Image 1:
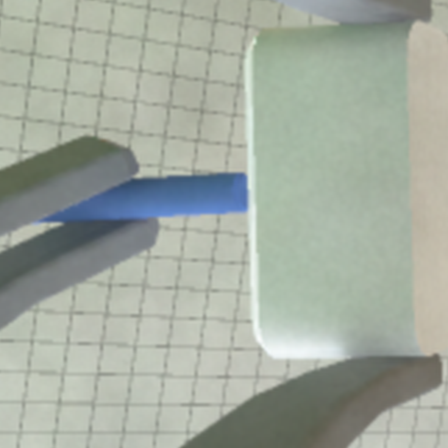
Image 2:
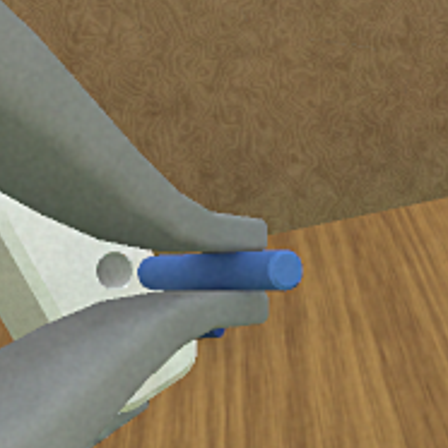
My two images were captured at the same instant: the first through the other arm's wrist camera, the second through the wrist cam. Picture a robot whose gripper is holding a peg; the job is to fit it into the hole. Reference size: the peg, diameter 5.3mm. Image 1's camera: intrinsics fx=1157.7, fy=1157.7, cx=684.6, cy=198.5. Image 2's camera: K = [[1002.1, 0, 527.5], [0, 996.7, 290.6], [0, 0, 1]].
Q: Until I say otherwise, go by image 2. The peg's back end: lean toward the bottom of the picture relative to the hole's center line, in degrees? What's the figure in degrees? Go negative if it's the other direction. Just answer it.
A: -2
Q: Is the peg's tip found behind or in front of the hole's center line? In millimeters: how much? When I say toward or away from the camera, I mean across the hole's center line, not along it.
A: behind, 2.7 mm
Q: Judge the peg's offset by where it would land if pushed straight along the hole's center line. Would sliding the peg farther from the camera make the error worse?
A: Yes
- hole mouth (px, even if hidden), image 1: (286, 202)
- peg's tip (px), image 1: (246, 192)
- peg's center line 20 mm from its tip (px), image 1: (101, 199)
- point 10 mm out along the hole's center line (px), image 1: (211, 204)
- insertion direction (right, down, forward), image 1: [1.00, -0.03, -0.10]
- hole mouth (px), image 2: (115, 270)
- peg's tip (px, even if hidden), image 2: (152, 273)
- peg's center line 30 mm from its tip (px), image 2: (265, 270)
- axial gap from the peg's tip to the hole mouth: 6.3 mm
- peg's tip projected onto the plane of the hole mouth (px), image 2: (132, 272)
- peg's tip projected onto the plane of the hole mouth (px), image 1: (294, 190)
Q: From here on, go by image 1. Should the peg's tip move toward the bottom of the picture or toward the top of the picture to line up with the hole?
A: down
